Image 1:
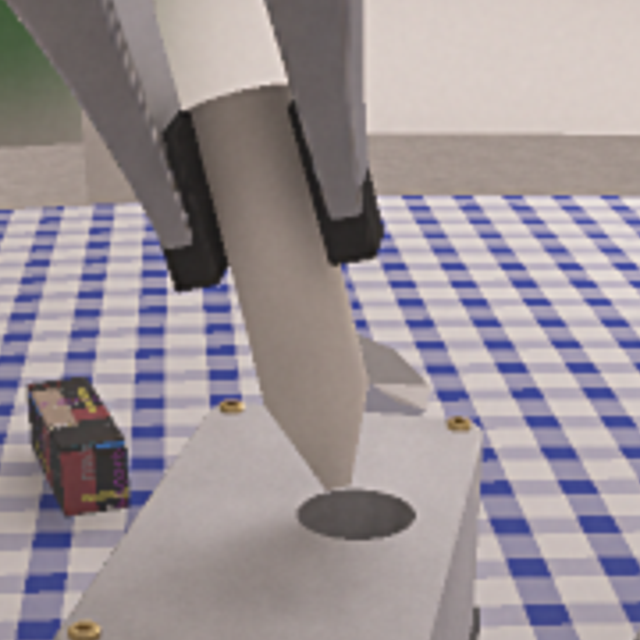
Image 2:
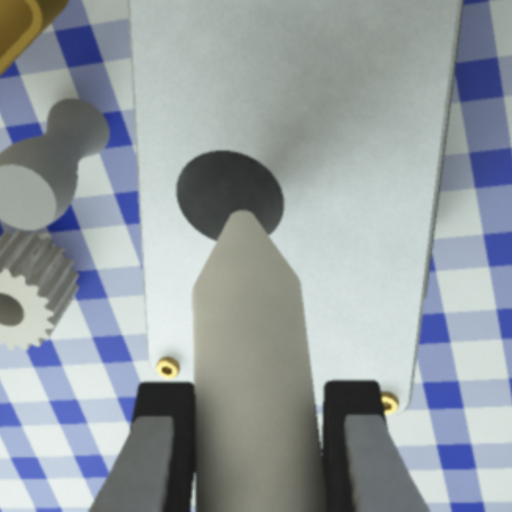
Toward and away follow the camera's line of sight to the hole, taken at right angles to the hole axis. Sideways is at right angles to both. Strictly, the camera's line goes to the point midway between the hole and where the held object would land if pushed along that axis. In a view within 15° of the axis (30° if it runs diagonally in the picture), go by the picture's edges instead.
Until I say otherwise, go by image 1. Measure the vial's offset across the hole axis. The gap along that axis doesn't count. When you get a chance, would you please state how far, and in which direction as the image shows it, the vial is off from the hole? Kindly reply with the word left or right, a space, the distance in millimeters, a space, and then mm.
left 3.5 mm
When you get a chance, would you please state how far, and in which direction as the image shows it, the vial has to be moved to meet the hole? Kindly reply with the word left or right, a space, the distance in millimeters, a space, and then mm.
right 3.5 mm
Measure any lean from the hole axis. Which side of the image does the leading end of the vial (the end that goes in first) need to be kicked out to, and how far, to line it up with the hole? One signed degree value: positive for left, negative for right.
13°
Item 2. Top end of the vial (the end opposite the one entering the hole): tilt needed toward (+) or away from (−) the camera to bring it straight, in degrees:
17°
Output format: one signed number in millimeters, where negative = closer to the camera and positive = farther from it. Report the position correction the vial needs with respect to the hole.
-1.8
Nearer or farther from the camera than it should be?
farther
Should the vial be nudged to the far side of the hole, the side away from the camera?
No
